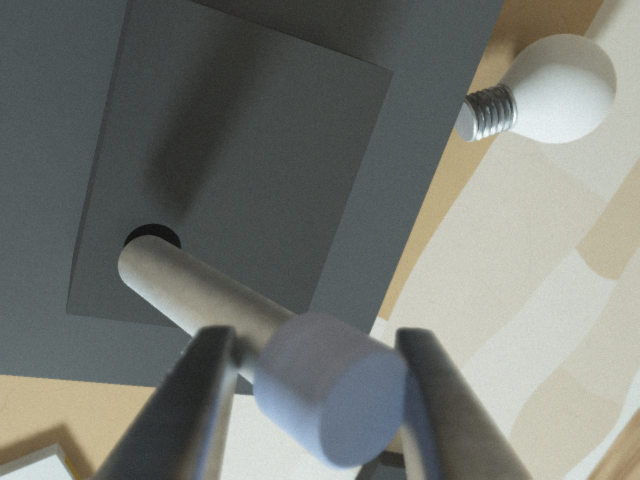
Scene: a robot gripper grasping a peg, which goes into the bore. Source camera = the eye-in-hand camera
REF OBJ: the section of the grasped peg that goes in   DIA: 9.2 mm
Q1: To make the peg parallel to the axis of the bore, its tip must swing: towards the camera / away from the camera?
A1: towards
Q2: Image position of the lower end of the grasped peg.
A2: (146, 262)
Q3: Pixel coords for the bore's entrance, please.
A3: (152, 249)
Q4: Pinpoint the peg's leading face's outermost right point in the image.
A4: (172, 255)
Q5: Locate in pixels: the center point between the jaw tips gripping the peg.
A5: (315, 347)
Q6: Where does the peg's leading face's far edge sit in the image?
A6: (150, 288)
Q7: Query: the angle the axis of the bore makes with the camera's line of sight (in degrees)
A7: 25
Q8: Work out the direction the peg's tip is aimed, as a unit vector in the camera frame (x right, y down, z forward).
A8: [-0.61, -0.24, 0.75]
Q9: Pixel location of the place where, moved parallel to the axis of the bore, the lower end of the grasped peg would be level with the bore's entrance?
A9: (144, 250)
